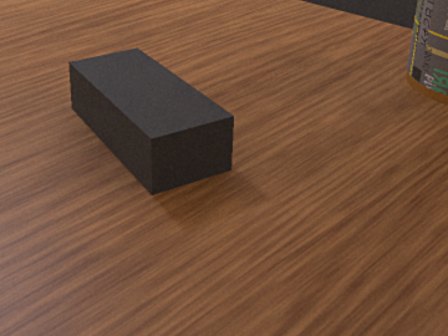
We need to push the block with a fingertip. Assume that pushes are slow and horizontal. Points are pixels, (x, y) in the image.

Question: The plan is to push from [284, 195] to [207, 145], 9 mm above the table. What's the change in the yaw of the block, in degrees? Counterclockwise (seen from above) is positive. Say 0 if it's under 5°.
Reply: 0
